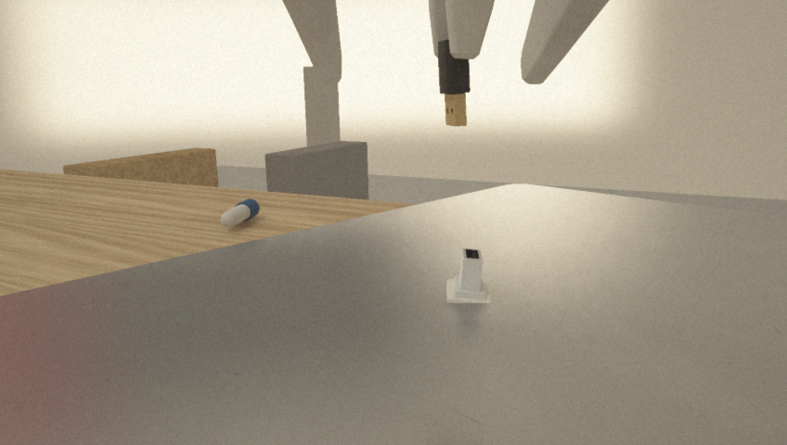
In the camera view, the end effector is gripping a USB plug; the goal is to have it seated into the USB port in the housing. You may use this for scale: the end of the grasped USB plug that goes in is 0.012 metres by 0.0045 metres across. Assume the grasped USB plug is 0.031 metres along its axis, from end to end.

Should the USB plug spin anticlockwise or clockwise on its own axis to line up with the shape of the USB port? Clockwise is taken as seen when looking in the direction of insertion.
clockwise
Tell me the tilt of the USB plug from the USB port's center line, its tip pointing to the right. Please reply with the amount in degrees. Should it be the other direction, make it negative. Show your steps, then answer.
Tip at [456, 125]
20 mm back along its center line: [453, 71]
If it were straight, that would be at [461, 71]
The difference has a component of 7.5 px to the left
At about 2.69 px/mm, that's 7.5 / 2.69 = 2.8 mm
Its tail end leans asin(2.8 / 20) = 8° that way, so its tip points to the right
So: 8
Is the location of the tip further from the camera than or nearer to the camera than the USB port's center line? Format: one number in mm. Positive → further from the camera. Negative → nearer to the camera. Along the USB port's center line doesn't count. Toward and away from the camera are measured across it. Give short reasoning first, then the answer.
Tip at [456, 125], USB port at [472, 254]
Gap along the axis ≈ 50.5 mm
Pushed straight in, it lands at [443, 252]
Its miss has a component of 1.3 px nearer to the camera
Scale that way ≈ 0.7 px/mm
Offset = 1.3 / 0.7 = 1.9 mm
So: -1.9
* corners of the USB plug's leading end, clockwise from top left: [445, 125], [456, 124], [467, 125], [455, 126]
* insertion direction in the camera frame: [-0.07, 0.97, 0.23]
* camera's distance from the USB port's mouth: 23.5 cm
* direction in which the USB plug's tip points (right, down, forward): [0.07, 0.97, 0.22]
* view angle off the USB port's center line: 74°
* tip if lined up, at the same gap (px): [485, 127]
